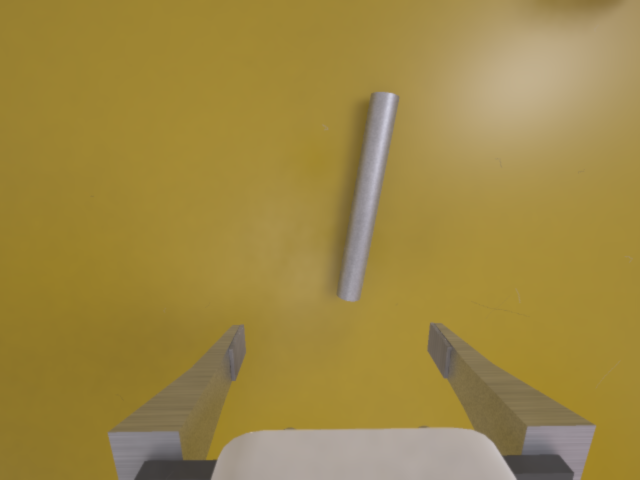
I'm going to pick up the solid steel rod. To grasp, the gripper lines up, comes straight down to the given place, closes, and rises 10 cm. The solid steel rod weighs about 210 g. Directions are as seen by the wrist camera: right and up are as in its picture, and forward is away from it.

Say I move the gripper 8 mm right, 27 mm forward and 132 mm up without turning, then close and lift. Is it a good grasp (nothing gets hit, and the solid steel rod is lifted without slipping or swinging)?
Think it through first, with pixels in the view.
Open fingertips: (270, 99) and (425, 99)
Their height above the table: 3 mm
Way in: clear.
The fingers overlap it by 13 mm from their tips.
Width at the pads: 16 mm
Once gripped, the pads press on it head-on.
Weight: about 210 g
Center of mass: (365, 204), 60 mm horizontally from the middle of where it's gripped
The pads can hold that.
Answer: Yes.

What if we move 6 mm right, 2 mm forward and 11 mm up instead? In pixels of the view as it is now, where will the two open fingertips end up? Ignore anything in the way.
(258, 314) and (438, 312)

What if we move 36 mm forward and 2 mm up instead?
(260, 315) and (406, 313)

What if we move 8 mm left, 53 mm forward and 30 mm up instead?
(253, 267) and (388, 266)

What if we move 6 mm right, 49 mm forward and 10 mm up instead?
(272, 298) and (409, 297)
